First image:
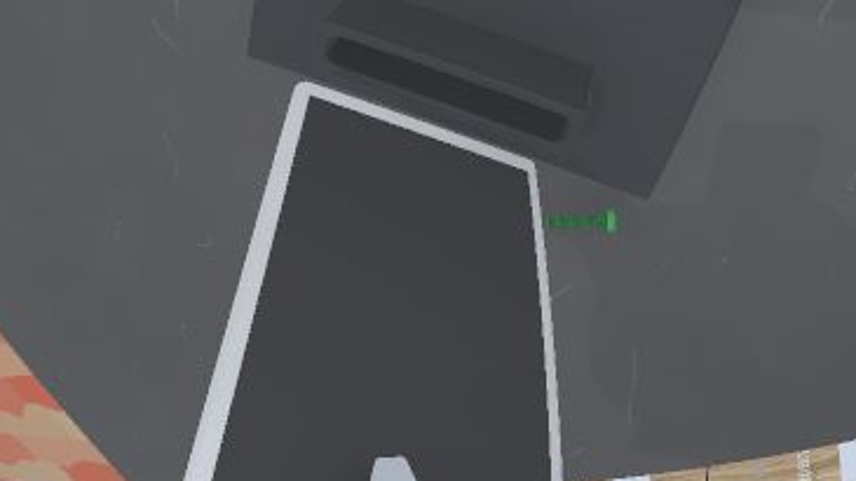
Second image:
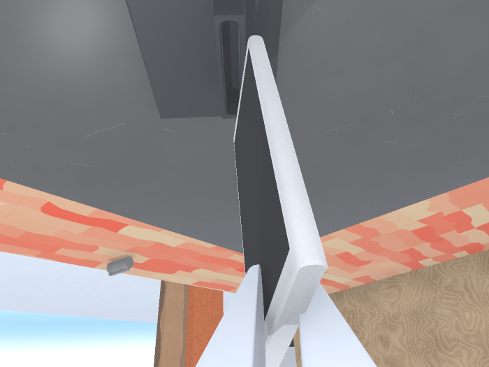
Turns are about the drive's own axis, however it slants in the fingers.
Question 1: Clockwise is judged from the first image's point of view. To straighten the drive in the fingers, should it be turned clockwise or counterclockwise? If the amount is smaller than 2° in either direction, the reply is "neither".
counterclockwise
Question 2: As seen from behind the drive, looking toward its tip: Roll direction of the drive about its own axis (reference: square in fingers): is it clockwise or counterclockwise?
clockwise
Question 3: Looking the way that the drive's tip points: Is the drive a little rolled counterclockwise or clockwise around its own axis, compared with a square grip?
clockwise
